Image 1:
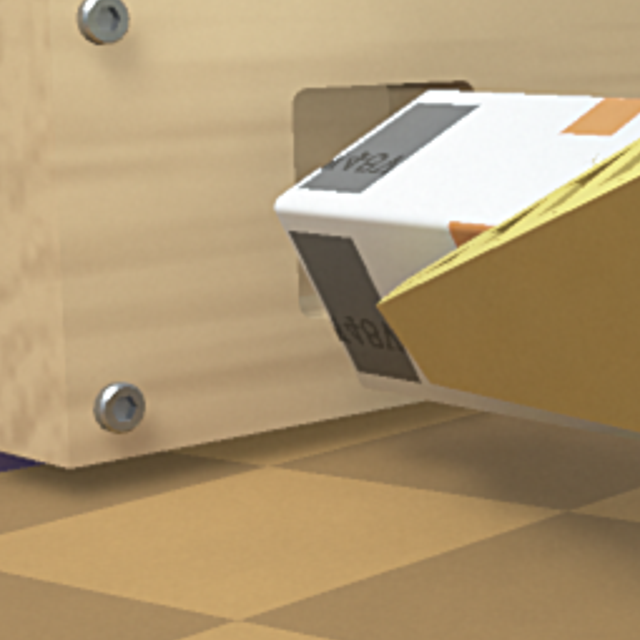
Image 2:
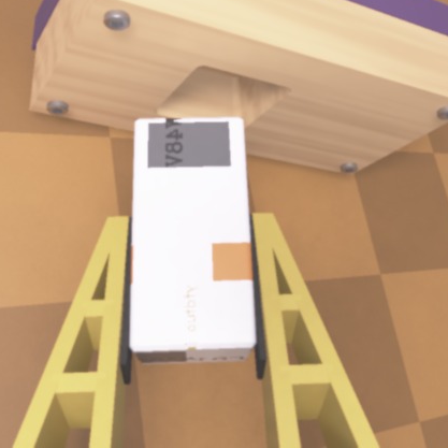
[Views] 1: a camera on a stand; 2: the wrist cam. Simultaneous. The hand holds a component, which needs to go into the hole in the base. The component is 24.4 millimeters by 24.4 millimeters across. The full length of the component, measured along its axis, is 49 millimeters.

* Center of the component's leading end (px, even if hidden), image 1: [395, 238]
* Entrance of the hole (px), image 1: [390, 196]
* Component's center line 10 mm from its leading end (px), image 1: [453, 244]
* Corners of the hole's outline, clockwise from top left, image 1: [291, 88], [474, 79], [481, 294], [299, 321]
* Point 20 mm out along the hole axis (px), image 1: [503, 205]
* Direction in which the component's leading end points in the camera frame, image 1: [-0.76, -0.05, 0.65]
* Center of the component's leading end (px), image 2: [189, 139]
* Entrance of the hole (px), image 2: [221, 101]
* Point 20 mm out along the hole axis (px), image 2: [224, 176]
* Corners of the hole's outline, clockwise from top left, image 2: [199, 64], [294, 89], [239, 132], [152, 113]
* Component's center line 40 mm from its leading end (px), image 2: [192, 309]
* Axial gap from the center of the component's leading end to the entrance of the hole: 10.4 mm
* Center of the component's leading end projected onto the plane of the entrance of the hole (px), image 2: [188, 101]
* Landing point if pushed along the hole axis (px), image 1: [339, 232]
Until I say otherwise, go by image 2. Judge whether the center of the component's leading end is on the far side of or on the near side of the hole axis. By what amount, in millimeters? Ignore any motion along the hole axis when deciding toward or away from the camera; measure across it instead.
Near side, 0.5 mm
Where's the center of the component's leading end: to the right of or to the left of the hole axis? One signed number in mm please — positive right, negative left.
-8.1
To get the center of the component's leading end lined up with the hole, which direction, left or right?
Right
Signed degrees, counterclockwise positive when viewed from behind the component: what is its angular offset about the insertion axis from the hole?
+27
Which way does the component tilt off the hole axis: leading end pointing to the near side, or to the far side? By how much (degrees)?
0 degrees
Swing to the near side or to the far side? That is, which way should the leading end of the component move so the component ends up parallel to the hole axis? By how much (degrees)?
0 degrees
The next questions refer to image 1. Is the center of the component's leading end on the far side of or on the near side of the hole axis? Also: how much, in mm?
Near side, 6.6 mm
